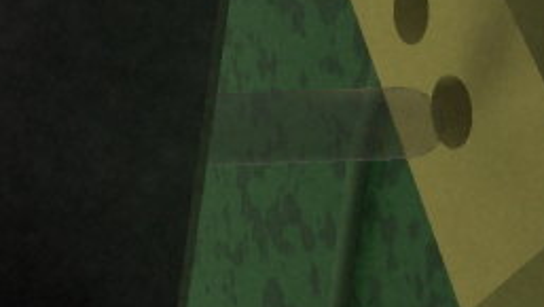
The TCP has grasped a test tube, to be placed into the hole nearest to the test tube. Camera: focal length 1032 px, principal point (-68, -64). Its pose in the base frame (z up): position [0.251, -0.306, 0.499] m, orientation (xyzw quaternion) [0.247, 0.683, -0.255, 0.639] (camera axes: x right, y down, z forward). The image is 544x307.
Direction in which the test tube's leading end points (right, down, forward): [1.00, -0.02, 0.07]

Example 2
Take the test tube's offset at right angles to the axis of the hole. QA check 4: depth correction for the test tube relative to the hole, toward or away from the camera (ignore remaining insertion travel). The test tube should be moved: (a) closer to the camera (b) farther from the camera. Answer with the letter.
b

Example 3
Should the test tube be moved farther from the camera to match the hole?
Yes
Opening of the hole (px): (450, 111)

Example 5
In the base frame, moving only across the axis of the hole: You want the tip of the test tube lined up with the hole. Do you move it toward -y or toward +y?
-y

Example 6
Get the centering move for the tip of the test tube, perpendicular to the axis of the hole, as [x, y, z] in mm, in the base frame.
[0.9, -2.0, 0.0]
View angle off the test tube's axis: 60.7°
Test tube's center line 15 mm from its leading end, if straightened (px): (311, 118)
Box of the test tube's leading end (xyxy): [429, 105, 447, 137]
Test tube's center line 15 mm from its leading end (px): (312, 126)
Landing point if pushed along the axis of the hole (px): (460, 121)

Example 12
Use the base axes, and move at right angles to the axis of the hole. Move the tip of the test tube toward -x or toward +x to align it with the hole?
+x

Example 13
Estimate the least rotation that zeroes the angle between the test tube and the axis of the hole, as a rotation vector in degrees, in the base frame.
[3, -2, 0]

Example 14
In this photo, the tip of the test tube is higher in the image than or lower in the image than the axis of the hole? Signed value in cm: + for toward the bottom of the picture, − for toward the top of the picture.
0.1
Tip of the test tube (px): (438, 121)
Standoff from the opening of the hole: 0.3 cm

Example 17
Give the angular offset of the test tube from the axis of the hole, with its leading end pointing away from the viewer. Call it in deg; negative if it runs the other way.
0.2
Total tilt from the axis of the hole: 3.3°
